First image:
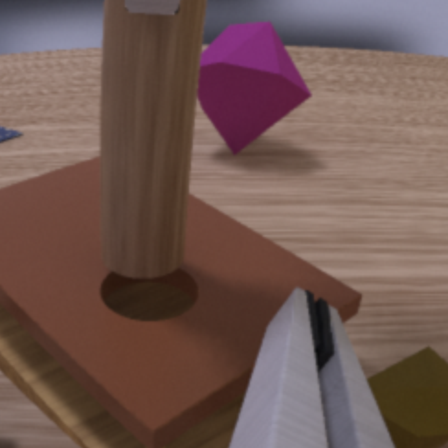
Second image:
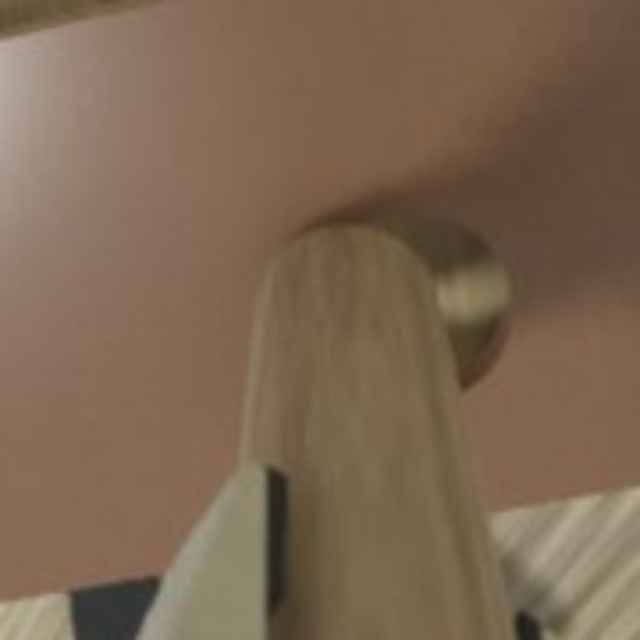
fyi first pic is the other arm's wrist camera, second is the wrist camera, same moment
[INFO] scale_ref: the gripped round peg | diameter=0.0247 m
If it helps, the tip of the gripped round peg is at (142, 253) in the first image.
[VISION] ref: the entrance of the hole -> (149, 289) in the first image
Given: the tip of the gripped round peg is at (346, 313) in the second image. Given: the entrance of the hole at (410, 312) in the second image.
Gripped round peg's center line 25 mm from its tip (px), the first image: (144, 177)
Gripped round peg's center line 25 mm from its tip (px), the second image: (351, 386)
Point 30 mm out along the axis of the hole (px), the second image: (425, 399)
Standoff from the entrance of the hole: 6.4 mm
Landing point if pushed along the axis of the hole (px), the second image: (345, 297)
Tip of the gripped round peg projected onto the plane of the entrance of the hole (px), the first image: (142, 271)
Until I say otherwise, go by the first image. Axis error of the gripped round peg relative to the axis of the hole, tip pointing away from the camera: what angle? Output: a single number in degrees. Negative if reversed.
0
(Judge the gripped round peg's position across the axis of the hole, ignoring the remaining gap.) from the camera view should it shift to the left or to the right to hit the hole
to the right
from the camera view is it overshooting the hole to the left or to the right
to the left
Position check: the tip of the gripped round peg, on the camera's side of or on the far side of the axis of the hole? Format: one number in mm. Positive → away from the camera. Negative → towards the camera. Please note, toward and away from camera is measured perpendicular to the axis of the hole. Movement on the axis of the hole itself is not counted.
8.9
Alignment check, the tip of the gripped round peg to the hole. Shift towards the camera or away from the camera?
Towards
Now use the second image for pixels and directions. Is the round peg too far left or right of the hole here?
left
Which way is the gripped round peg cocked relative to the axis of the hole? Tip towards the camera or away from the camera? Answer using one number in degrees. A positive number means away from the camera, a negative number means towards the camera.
0
